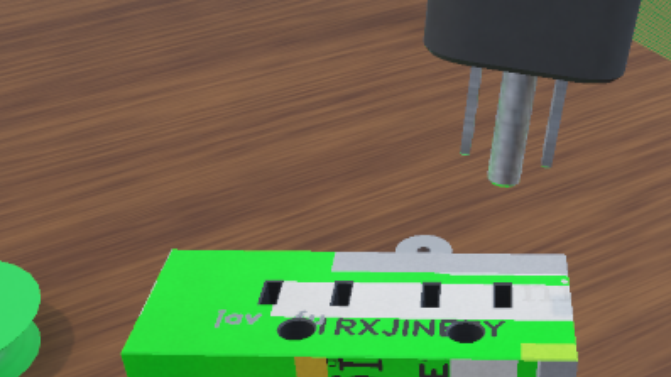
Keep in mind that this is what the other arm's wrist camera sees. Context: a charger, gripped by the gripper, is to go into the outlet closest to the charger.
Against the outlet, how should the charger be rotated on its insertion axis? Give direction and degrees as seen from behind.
Anticlockwise 4°
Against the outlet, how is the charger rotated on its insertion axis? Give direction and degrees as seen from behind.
Clockwise 4°
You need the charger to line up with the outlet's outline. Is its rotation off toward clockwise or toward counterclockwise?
It's off toward clockwise.
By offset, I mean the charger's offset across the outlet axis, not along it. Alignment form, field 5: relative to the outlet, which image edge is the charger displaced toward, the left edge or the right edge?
Right edge
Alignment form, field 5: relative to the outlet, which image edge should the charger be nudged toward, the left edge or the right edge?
Left edge
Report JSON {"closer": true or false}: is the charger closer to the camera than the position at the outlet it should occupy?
{"closer": true}
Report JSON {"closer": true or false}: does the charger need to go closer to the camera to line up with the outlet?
{"closer": false}
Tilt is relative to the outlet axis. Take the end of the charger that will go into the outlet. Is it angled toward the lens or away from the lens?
Toward the lens
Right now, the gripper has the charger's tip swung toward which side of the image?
Left
